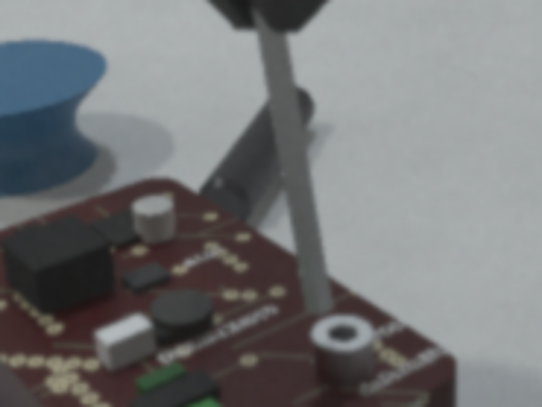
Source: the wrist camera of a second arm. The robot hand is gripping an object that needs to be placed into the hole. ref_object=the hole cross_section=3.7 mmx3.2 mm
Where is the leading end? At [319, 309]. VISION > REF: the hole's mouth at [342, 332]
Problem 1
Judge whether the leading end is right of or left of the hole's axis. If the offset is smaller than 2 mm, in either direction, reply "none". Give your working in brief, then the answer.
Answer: Leading end at [319, 309], hole at [342, 332]
Gap along the axis ≈ 4.3 mm
Pushed straight in, it lands at [320, 341]
Its miss has a component of 22.0 px left
Scale that way ≈ 8.86 px/mm
Offset = 22.0 / 8.86 = 2.5 mm
So: left
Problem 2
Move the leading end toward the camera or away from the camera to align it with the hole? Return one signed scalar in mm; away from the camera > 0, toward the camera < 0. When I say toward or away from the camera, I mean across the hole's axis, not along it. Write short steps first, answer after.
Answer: Leading end at [319, 309], hole at [342, 332]
Gap along the axis ≈ 4.3 mm
Pushed straight in, it lands at [320, 341]
Its miss has a component of 8.4 px toward the camera
Scale that way ≈ 5.11 px/mm
Offset = 8.4 / 5.11 = 1.6 mm
So: +1.6
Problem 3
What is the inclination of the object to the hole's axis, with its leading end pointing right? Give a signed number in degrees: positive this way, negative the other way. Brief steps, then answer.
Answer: Leading end at [319, 309]
20 mm back along its center line: [289, 136]
If it were straight, that would be at [313, 145]
The difference has a component of 24.5 px left
At about 9.62 px/mm, that's 24.5 / 9.62 = 2.5 mm
Its back end leans asin(2.5 / 20) = 7° that way, so its leading end points right
So: +7
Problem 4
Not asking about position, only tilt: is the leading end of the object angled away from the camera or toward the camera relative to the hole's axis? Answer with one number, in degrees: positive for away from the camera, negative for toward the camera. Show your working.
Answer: If it were straight, the object would be seen about 57° from end-on
It's seen about 67° from end-on
Its back end leans 67 - 57 = 10° away from the camera, so its leading end points toward the camera
So: -10
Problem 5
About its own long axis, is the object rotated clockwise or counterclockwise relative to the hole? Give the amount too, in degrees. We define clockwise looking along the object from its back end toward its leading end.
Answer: Can't tell exactly from this view: somewhere between 36° clockwise and 4° counterclockwise. I'd look again from closer, or from another side.
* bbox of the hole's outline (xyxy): [327, 324, 357, 341]
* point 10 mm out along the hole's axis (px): [340, 256]
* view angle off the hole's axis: 55°
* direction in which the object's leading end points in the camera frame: [0.17, 0.95, 0.27]
